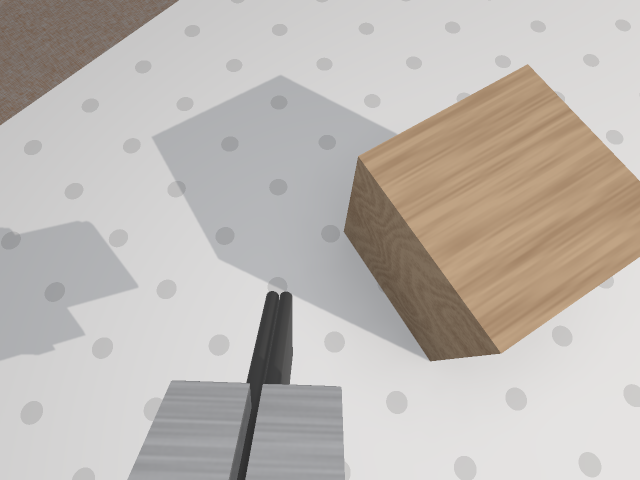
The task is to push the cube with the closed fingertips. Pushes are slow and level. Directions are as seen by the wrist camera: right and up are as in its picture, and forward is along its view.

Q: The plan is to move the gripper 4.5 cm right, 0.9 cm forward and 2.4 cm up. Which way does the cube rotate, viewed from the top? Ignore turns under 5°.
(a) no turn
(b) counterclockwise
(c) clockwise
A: a

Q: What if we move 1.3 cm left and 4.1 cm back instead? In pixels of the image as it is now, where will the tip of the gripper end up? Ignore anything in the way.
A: [176, 382]

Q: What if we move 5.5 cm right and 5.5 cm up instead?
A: [486, 120]

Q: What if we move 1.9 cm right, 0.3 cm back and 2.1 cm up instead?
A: [351, 248]

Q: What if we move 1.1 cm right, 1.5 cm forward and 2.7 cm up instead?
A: [322, 226]
